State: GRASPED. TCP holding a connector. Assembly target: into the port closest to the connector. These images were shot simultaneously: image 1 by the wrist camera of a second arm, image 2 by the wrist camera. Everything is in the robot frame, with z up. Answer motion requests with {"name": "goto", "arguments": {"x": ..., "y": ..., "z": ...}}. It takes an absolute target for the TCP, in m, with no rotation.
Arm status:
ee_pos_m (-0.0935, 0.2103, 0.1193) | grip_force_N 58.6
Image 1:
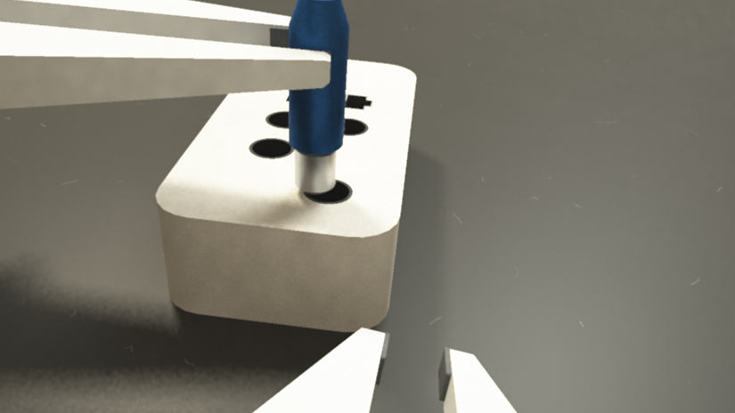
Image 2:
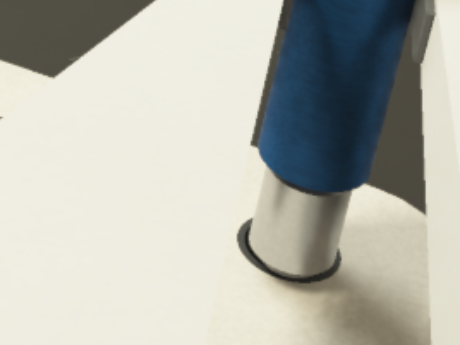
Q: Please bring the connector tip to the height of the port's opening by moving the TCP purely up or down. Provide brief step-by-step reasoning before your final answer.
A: Now at (-0.0935, 0.2103, 0.1193)
Move by (0.0000, 0.0000, -0.0010)
x: -0.0935 + 0.0000 = -0.0935
y: 0.2103 + 0.0000 = 0.2103
z: 0.1193 - 0.0010 = 0.1183
So: {"name": "goto", "arguments": {"x": -0.0935, "y": 0.2103, "z": 0.1183}}
